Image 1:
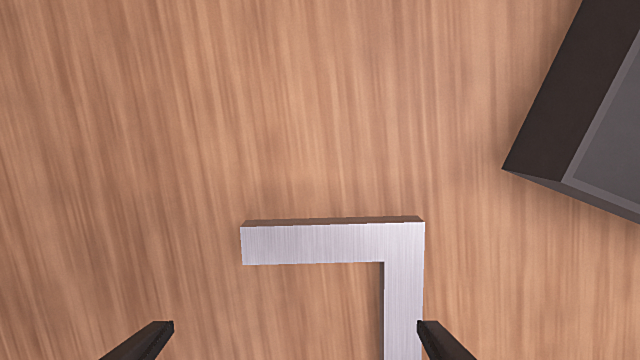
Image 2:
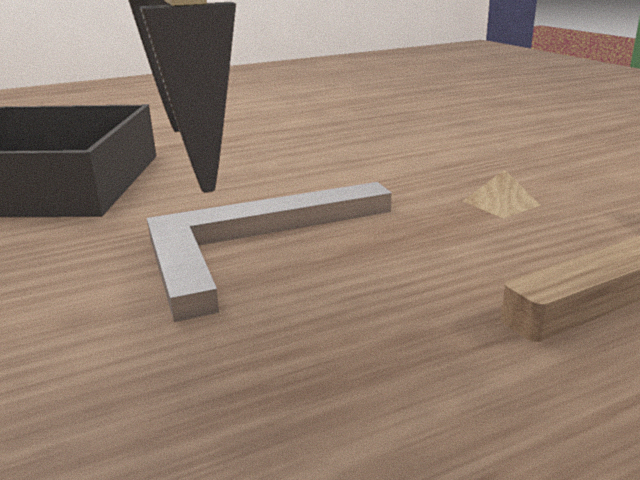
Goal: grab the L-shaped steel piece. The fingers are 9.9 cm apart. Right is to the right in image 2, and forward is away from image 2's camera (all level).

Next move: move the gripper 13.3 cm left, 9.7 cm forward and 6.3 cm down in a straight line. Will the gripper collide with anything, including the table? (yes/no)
yes
